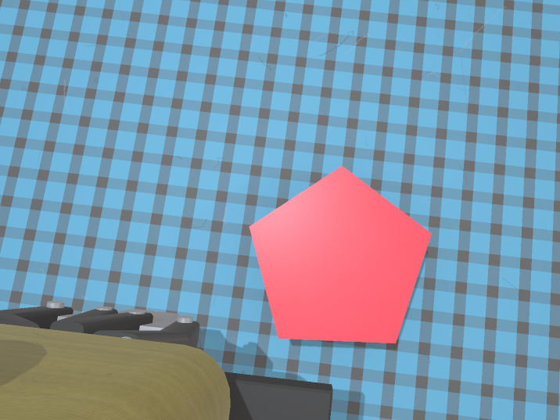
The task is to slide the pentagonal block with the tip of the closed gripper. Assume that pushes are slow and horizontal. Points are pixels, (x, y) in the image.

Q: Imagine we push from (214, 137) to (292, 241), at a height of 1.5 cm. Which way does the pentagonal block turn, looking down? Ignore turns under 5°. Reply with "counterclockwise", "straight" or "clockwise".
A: counterclockwise
